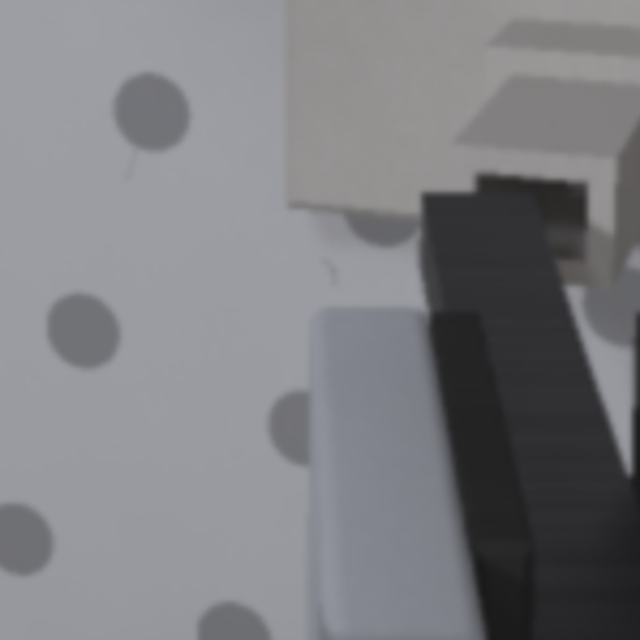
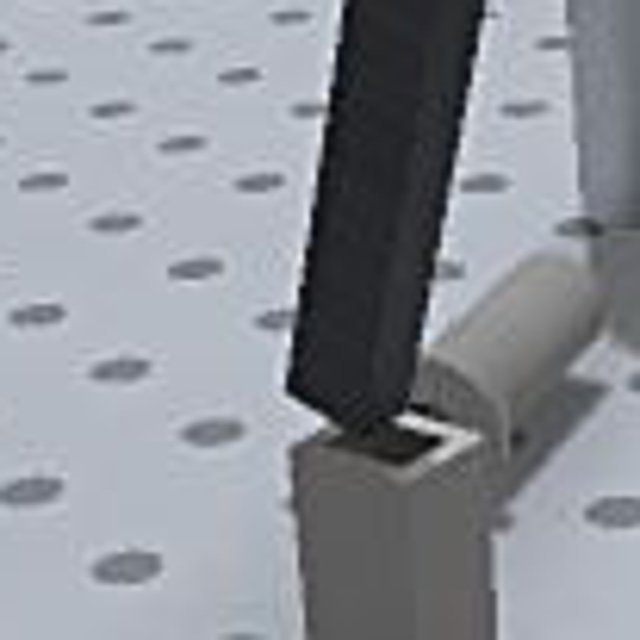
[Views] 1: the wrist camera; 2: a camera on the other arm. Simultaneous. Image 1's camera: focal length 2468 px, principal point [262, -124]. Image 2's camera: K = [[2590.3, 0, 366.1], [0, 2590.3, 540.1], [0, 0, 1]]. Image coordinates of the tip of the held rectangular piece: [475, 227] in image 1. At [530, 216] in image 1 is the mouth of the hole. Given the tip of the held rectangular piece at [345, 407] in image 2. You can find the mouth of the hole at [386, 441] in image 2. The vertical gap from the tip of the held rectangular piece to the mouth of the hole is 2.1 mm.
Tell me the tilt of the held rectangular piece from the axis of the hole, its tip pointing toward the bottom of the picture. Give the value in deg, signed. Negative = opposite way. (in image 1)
-1
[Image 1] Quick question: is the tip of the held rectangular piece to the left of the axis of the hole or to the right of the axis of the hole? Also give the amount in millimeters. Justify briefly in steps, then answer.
Tip at [475, 227], hole at [530, 216]
Gap along the axis ≈ 2.1 mm
Pushed straight in, it lands at [481, 218]
Its miss has a component of 49.2 px to the left
Scale that way ≈ 14.82 px/mm
Offset = 49.2 / 14.82 = 3.3 mm
=> 3.3 mm left
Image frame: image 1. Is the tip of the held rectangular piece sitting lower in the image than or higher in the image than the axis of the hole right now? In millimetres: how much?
0.4 mm lower
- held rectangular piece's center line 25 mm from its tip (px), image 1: [512, 374]
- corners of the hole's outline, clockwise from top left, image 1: [475, 171], [588, 182], [586, 262], [474, 250]
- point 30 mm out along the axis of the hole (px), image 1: [423, 374]
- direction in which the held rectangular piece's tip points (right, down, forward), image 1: [0.00, -0.19, 0.98]
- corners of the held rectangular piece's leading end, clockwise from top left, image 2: [293, 398], [331, 376], [396, 417], [358, 440]
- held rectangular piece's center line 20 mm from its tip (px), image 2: [385, 171]
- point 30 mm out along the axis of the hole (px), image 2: [353, 33]
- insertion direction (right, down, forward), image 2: [0.08, 0.88, 0.46]
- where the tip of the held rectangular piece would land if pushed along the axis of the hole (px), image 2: [347, 433]
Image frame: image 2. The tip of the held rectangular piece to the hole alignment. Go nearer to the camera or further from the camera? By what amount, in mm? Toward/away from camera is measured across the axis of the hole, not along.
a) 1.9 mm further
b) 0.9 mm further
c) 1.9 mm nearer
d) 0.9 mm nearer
c
